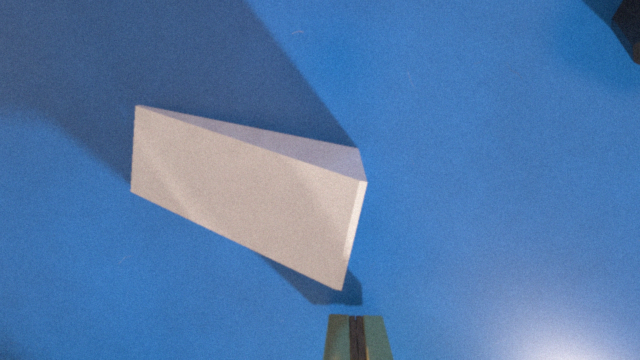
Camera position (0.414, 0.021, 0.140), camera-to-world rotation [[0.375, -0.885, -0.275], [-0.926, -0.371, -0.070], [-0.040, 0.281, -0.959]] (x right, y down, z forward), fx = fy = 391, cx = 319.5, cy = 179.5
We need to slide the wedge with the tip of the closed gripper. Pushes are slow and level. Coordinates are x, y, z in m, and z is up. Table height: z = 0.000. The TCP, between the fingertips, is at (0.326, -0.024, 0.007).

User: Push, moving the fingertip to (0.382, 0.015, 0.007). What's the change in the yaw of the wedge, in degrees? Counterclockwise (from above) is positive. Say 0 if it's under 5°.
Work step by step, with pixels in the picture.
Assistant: The push goes from (355, 324) to (317, 163).
In the picture, it goes mostly up.
The center of mass is at (267, 187). Projected to the push's height, it's at (271, 180).
The push's line passes right of the center of mass.
Pushing up, right of the center of mass, turns it counterclockwise.
Answer: 31

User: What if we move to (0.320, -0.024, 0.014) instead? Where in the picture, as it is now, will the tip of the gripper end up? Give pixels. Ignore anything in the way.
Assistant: (349, 349)
